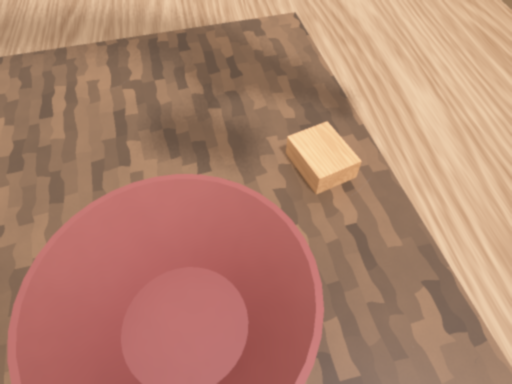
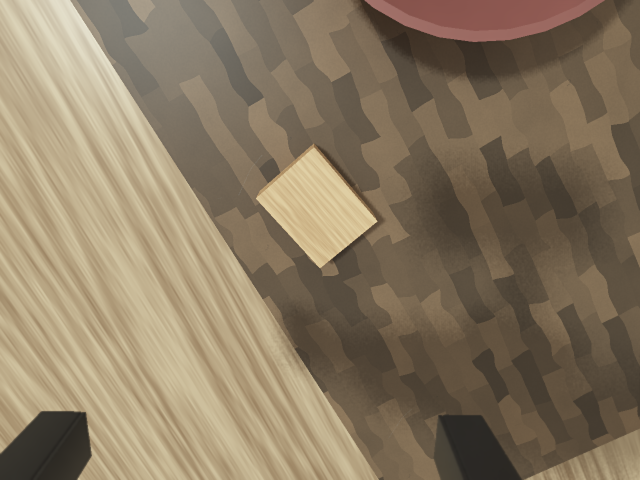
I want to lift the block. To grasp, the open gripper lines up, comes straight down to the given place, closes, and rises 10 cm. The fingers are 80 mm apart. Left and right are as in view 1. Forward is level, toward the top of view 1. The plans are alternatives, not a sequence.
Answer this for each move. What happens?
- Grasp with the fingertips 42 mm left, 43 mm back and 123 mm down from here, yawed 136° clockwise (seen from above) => A finger hits the block on the way in.
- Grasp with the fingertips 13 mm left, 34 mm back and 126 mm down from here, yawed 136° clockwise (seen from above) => It's held firmly, and lifts cleanly.
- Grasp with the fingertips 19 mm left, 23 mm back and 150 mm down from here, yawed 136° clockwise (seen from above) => A finger hits the table on the way in.
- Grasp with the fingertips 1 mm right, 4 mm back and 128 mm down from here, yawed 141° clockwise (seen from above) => A finger hits the block on the way in.
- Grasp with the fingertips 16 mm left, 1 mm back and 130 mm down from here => A finger catches its edge, and pushes it aside.
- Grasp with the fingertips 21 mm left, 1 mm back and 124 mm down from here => It slips out as the fingers close.
